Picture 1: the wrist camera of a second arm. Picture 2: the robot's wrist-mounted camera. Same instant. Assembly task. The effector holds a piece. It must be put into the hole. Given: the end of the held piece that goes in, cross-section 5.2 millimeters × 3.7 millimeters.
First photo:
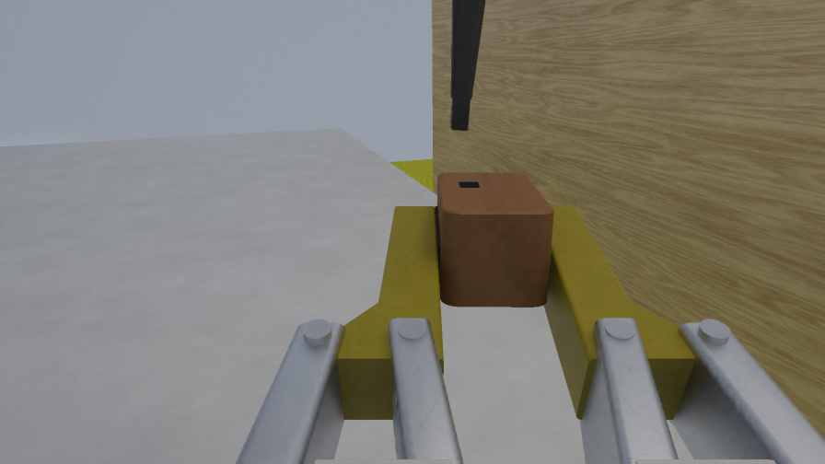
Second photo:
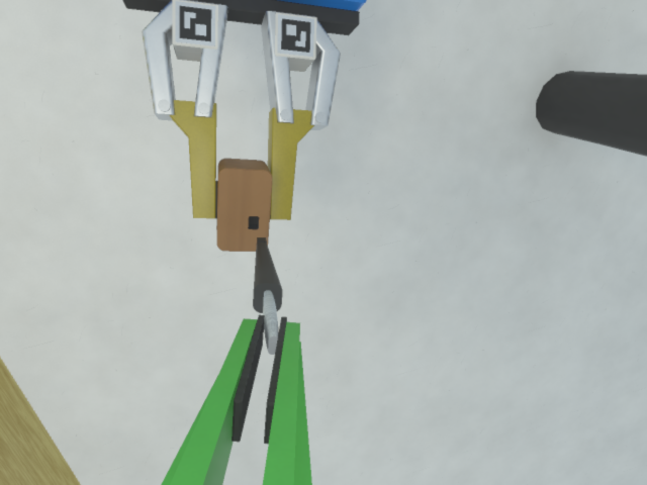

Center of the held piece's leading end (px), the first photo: [458, 128]
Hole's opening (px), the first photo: [469, 184]
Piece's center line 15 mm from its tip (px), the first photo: [464, 58]
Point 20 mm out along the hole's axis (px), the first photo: [472, 92]
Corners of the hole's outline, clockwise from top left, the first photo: [458, 181], [477, 181], [480, 187], [460, 187]
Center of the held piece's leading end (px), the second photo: [261, 243]
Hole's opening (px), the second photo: [253, 223]
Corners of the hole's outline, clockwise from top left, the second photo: [248, 216], [259, 216], [258, 229], [247, 229]
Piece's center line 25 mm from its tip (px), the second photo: [264, 270]
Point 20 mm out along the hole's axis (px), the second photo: [257, 241]
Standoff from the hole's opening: 12 mm
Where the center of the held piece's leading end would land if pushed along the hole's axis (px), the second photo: [258, 232]
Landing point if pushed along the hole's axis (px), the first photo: [457, 180]

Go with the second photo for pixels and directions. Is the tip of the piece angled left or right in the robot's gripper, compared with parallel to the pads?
Left

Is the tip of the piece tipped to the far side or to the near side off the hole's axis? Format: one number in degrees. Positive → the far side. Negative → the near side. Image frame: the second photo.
1

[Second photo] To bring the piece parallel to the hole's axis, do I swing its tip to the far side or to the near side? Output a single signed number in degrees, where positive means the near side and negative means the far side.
1

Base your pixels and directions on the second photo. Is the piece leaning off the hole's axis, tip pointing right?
Yes

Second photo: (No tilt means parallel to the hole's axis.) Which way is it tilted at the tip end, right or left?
right

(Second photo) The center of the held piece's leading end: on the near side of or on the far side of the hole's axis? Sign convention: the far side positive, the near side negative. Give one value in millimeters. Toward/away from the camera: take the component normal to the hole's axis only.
5

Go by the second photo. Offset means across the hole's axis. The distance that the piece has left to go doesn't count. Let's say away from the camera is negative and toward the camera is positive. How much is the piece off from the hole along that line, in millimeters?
-5 mm

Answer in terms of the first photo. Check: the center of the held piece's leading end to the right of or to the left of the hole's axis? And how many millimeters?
3 mm left

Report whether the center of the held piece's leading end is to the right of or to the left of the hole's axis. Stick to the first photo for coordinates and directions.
Left

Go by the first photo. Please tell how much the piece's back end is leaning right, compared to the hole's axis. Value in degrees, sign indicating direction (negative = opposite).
3
